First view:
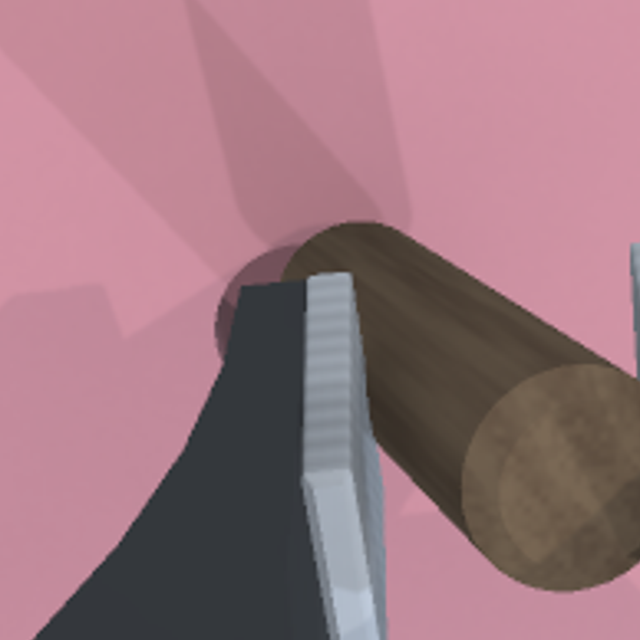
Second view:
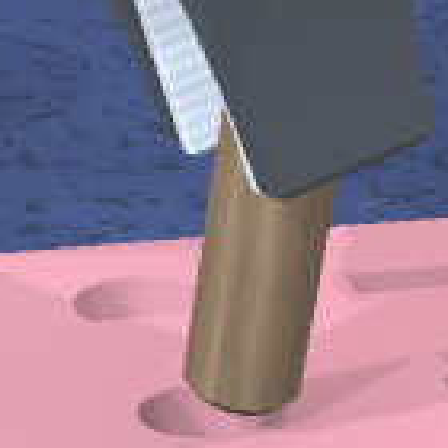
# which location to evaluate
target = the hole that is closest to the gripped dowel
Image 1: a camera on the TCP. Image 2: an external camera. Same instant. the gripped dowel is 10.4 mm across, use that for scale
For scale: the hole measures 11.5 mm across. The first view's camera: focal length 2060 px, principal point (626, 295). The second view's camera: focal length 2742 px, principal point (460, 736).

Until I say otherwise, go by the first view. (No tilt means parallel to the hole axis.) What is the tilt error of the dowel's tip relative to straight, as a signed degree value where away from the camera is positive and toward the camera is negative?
+6°

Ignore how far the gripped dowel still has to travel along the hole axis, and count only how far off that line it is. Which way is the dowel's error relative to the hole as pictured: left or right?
Right

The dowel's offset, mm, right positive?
3 mm

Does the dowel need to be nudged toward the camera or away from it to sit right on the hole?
Away from it

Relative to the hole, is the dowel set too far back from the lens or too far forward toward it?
Too far forward toward the lens, 2 mm.

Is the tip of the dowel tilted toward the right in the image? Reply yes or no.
no
